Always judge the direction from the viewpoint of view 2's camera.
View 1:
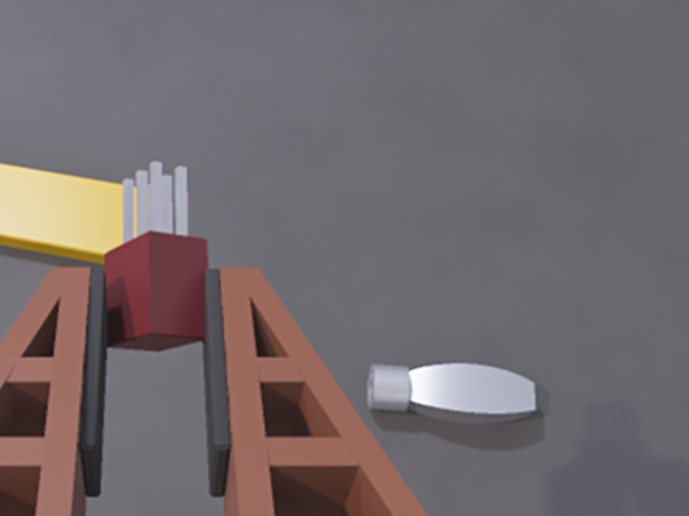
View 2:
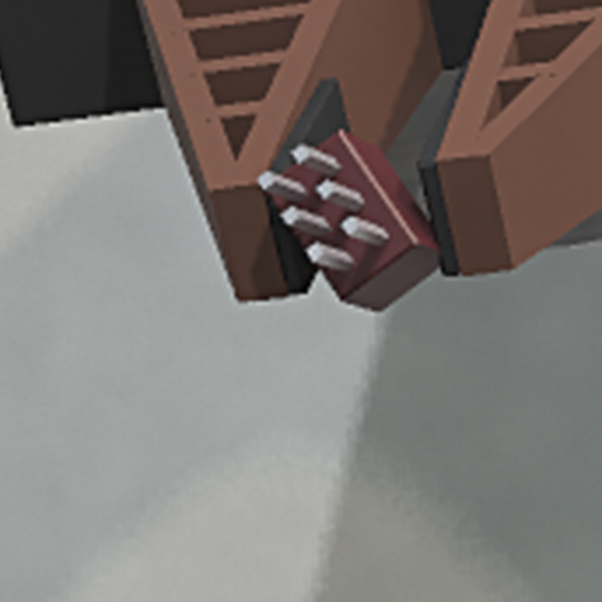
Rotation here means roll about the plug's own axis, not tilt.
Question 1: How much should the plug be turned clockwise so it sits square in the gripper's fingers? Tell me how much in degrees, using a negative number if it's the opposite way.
30
